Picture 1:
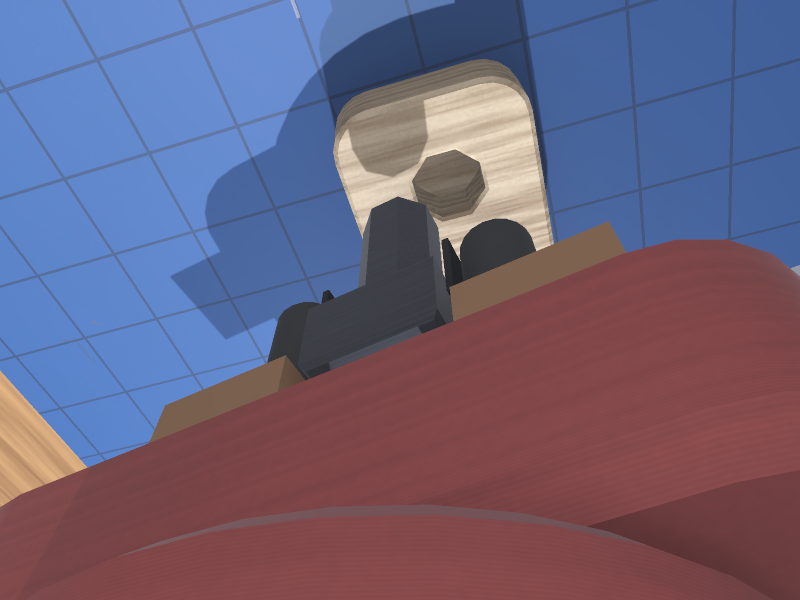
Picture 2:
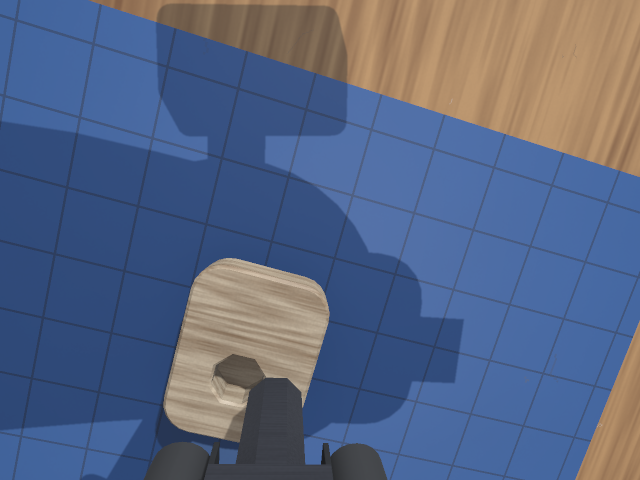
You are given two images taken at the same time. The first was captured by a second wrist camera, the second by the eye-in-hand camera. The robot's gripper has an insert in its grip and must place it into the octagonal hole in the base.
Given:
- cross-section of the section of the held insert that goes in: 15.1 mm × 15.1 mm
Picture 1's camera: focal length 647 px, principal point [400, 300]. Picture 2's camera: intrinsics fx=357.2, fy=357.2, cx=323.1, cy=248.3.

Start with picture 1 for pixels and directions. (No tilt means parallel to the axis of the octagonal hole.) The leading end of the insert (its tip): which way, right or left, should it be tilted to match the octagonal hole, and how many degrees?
Left, 2.2°

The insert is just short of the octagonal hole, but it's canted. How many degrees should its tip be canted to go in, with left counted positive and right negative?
+2.2°

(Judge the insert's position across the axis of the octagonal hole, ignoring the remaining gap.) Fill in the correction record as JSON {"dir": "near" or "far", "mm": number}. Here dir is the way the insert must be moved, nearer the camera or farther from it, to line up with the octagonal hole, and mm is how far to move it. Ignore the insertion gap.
{"dir": "near", "mm": 3.6}

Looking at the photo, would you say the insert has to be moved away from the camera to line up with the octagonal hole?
No

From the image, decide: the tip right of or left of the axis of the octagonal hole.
Left

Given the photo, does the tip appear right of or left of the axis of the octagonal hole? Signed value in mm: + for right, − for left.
-12.1

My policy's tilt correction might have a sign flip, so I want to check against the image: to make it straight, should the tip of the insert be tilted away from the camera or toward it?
The tip should be tilted toward the camera.

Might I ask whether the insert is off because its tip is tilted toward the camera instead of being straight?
No
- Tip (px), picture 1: [400, 230]
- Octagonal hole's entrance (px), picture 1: [449, 185]
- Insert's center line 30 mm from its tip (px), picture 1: [400, 311]
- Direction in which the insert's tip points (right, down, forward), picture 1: [0.00, -0.57, 0.82]
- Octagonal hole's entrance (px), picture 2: [237, 381]
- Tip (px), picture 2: [274, 401]
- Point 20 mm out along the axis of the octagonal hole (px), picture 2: [224, 420]
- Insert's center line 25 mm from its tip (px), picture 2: [270, 469]
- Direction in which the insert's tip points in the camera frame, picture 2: [-0.09, -0.19, 0.98]
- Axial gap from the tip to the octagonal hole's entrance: 10.0 mm
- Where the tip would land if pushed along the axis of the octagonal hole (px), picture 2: [276, 383]
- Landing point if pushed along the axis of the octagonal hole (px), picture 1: [398, 208]

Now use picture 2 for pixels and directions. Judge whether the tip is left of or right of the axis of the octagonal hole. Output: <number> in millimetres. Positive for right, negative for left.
12.5

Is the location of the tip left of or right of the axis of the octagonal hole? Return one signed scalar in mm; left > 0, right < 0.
-12.5
